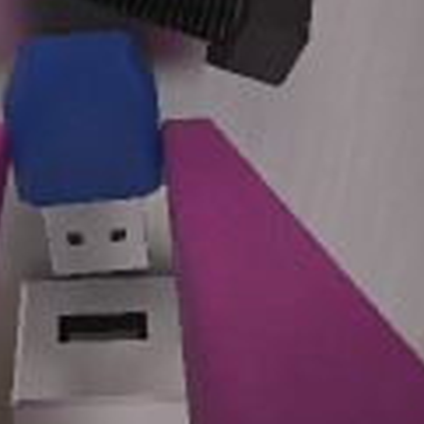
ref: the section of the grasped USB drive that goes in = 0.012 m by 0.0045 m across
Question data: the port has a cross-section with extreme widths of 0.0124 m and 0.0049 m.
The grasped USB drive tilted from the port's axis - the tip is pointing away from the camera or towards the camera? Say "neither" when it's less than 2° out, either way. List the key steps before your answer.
If it were straight, the grasped USB drive would be seen about 44° from end-on
It's seen about 51° from end-on
Its tail end leans 51 - 44 = 7° away from the camera, so its tip points towards the camera
So: towards
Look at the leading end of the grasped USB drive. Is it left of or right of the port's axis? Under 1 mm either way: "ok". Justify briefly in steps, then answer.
Tip at (101, 261), port at (102, 327)
Gap along the axis ≈ 15.7 mm
Pushed straight in, it lands at (104, 343)
Its miss has a component of 0.8 px right
Scale that way ≈ 7.31 px/mm
Offset = 0.8 / 7.31 = 0.1 mm
So: ok
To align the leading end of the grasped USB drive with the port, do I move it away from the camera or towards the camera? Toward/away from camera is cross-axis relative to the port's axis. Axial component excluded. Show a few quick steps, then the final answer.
Tip at (101, 261), port at (102, 327)
Gap along the axis ≈ 15.7 mm
Pushed straight in, it lands at (104, 343)
Its miss has a component of 16.5 px towards the camera
Scale that way ≈ 5.77 px/mm
Offset = 16.5 / 5.77 = 2.9 mm
So: away
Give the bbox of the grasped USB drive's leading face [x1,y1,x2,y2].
[53, 246, 149, 277]
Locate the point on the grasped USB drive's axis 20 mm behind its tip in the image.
(84, 128)
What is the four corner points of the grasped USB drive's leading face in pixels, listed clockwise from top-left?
(55, 254), (147, 246), (149, 268), (53, 277)
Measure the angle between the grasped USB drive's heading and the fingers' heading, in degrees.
81
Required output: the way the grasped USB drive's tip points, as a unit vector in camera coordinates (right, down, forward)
[0.07, 0.88, 0.46]
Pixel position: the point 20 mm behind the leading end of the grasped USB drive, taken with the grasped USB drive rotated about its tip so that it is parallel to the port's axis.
(97, 139)
